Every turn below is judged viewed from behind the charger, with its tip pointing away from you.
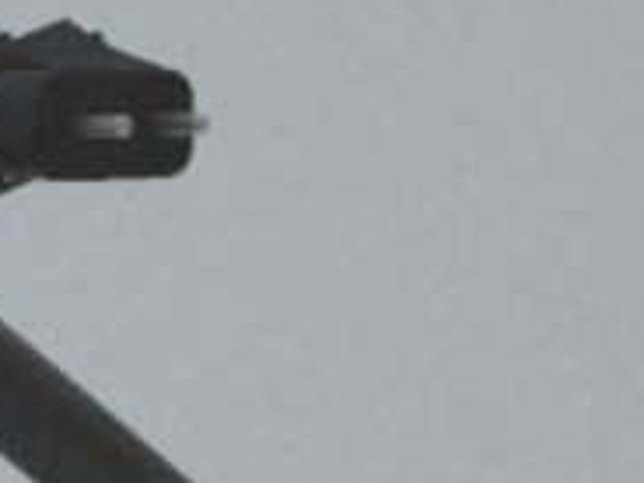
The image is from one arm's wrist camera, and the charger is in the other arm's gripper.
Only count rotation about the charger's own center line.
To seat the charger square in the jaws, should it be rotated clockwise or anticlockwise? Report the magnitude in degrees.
clockwise, 19°
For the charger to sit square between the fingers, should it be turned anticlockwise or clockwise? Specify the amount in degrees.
clockwise, 19°
